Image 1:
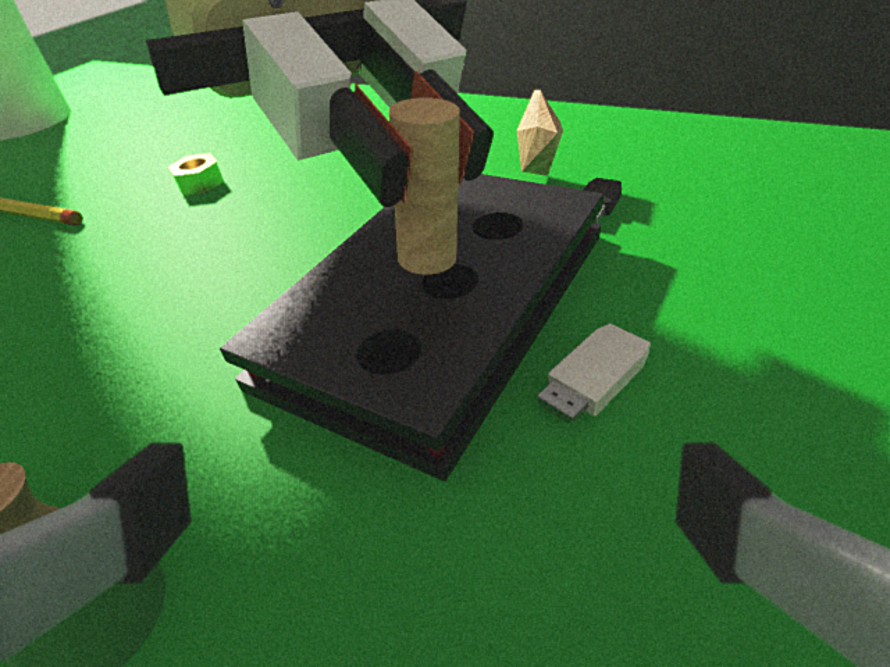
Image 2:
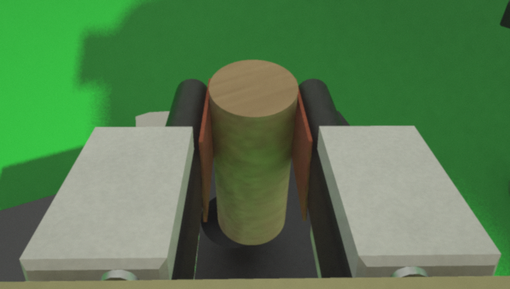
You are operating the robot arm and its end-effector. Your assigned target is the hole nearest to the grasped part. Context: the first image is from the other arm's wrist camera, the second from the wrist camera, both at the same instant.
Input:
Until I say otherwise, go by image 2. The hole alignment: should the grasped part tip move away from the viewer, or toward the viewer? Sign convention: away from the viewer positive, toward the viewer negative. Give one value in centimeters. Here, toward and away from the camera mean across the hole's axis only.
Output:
+0.4
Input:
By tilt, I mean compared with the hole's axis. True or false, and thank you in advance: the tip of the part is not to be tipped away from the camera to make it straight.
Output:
False
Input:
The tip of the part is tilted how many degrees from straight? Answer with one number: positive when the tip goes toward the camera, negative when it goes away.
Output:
+2°
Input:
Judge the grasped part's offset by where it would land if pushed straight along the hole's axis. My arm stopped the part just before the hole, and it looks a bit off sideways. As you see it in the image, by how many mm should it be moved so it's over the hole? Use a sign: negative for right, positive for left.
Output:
+6 mm
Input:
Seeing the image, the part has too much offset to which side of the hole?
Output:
The right
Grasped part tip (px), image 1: [427, 257]
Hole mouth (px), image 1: [450, 280]
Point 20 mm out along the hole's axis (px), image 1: [444, 235]
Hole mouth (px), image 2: [232, 219]
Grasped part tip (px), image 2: [251, 216]
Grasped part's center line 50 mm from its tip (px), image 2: [253, 95]
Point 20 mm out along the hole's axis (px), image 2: [237, 185]
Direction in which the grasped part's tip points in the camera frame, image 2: [-0.01, 0.69, 0.72]
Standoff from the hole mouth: 1.1 cm
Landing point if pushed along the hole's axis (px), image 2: [248, 233]
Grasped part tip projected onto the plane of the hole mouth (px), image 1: [430, 280]
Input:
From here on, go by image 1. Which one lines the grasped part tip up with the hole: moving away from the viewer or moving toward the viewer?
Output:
Toward
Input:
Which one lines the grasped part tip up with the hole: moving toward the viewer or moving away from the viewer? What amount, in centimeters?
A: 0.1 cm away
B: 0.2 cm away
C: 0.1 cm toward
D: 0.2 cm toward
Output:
D
